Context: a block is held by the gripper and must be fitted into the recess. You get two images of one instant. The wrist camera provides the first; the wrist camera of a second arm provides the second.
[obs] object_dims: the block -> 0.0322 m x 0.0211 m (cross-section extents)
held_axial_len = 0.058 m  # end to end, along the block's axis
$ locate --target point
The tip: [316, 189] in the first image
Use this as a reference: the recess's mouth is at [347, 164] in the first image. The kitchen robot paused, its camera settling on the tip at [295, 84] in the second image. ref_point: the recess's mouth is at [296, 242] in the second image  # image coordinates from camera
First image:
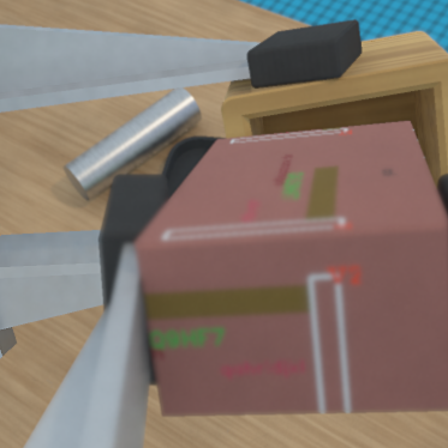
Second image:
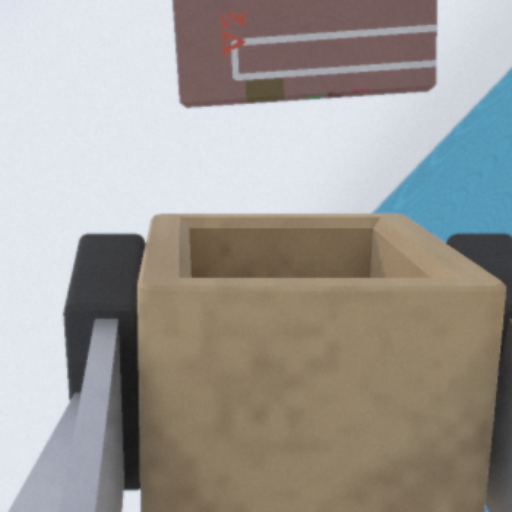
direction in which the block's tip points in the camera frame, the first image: [0.19, -0.34, 0.92]
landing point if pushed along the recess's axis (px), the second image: [290, 252]
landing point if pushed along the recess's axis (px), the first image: [314, 162]
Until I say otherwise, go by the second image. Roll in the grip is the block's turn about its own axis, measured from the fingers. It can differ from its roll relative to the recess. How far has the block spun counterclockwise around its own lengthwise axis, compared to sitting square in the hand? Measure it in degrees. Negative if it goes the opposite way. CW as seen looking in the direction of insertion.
7
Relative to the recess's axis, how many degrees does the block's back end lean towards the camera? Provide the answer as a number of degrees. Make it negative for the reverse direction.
4
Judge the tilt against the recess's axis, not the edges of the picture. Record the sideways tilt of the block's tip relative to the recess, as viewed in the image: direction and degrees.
Right, 4°
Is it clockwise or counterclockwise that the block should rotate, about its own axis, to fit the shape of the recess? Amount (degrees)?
counterclockwise, 3°
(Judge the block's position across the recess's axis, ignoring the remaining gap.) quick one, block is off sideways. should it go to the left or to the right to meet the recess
to the right
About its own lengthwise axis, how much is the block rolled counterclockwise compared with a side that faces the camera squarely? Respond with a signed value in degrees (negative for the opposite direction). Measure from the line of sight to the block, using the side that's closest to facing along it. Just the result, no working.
3
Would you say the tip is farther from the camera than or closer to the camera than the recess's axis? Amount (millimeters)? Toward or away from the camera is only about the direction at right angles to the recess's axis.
closer, 6.2 mm
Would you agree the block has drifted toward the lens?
Yes
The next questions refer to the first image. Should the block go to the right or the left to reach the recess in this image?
The right
